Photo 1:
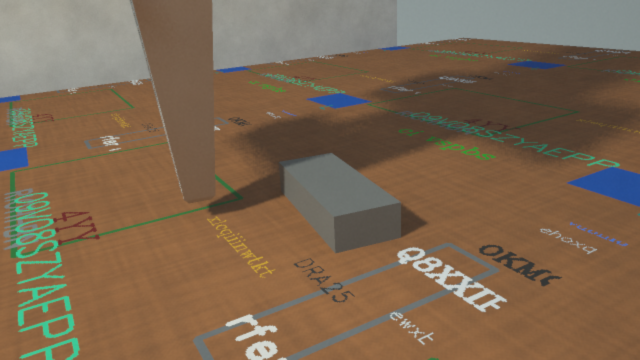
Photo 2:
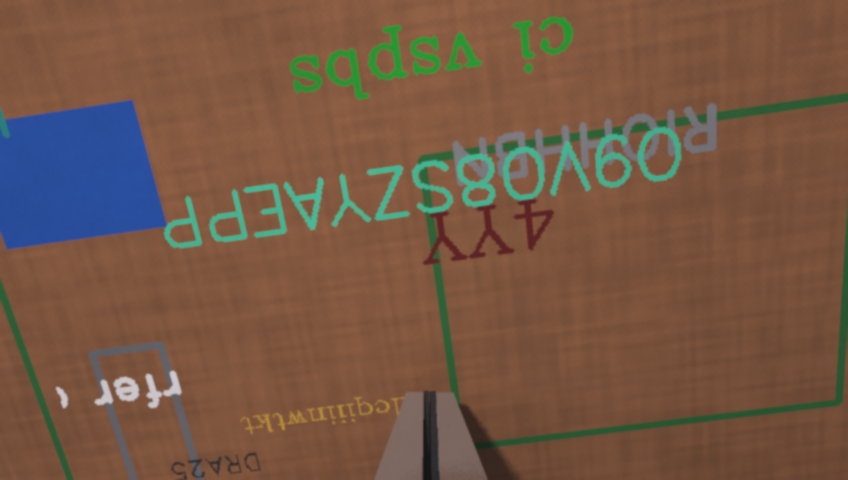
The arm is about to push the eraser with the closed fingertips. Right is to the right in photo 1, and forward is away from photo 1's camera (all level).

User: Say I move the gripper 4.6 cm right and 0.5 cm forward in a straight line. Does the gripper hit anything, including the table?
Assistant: Yes.
